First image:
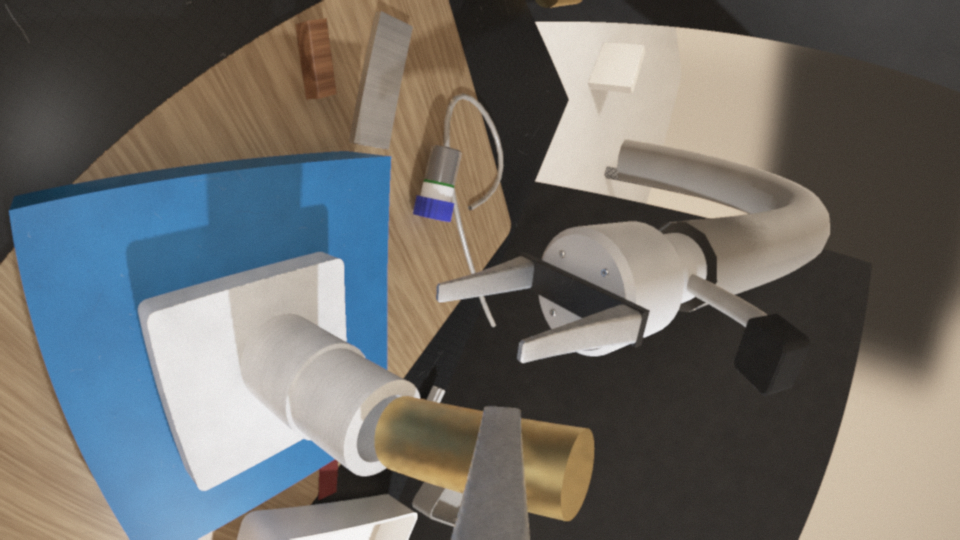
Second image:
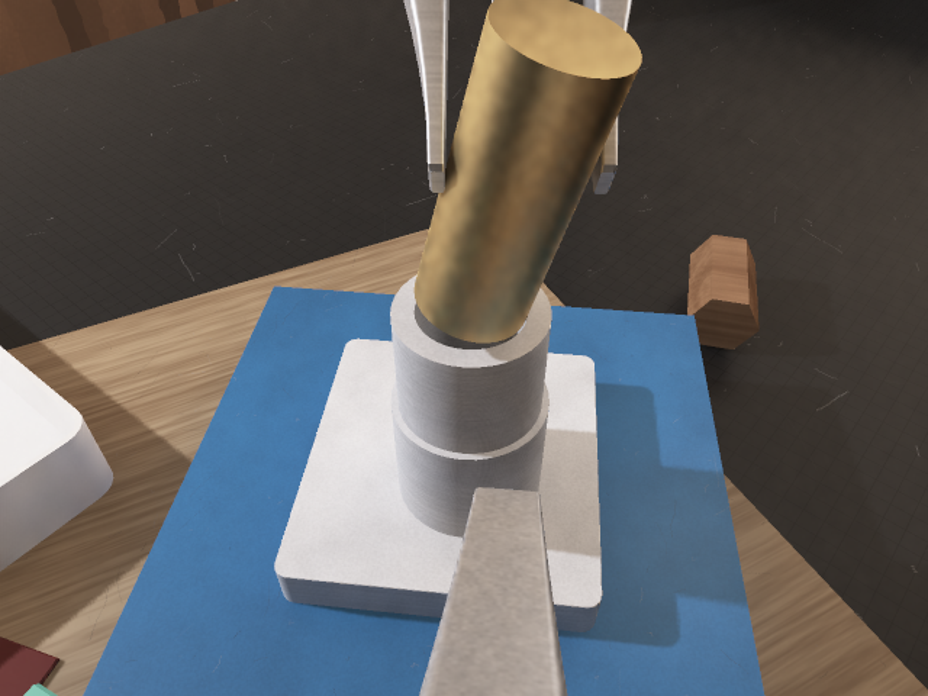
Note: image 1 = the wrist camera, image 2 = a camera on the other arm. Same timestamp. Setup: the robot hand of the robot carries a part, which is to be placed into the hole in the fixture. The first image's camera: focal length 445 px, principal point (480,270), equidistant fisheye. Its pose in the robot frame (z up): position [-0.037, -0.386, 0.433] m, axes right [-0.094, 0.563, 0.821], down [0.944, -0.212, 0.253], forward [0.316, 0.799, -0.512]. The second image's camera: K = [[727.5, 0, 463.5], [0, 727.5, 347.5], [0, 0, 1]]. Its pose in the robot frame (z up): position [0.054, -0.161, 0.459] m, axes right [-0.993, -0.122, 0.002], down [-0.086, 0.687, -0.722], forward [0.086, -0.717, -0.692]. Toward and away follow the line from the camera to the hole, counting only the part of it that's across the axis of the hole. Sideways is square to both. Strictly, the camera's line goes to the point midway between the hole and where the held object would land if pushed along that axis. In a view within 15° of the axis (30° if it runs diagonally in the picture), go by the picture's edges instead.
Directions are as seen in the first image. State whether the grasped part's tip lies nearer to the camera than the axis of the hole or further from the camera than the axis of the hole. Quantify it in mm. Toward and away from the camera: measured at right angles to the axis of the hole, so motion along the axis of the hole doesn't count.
further, 1.4 mm
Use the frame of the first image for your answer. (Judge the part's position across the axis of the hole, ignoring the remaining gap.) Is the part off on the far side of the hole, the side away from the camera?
Yes
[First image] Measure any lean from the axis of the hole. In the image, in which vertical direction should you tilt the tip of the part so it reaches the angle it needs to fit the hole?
Up
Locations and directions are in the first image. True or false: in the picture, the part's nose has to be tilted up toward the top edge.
True
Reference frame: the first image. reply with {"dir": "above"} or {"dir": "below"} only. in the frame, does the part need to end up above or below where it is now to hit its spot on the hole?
{"dir": "below"}
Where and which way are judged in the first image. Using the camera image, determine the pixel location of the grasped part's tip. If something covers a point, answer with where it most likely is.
(401,433)
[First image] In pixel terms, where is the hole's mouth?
(384,429)
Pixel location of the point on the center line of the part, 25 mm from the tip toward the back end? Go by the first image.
(459,449)
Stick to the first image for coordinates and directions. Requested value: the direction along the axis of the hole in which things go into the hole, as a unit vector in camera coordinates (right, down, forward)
[-0.82, -0.25, 0.51]
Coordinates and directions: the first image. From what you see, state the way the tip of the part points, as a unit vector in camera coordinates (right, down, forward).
[-0.85, 0.00, 0.52]
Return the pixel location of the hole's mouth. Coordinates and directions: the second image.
(471,310)
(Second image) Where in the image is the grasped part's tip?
(471,298)
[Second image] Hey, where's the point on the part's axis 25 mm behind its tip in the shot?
(500,217)
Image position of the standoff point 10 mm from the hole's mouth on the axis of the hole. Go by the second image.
(471,278)
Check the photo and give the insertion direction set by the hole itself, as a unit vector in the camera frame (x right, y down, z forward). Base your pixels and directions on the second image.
[0.00, 0.72, 0.69]
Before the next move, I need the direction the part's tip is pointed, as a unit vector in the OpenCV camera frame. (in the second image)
[-0.24, 0.64, 0.73]
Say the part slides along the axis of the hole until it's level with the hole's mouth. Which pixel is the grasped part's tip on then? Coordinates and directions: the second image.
(471,316)
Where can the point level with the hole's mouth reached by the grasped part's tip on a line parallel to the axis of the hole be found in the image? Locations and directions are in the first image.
(389,425)
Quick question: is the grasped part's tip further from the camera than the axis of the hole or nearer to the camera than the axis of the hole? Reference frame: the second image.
nearer
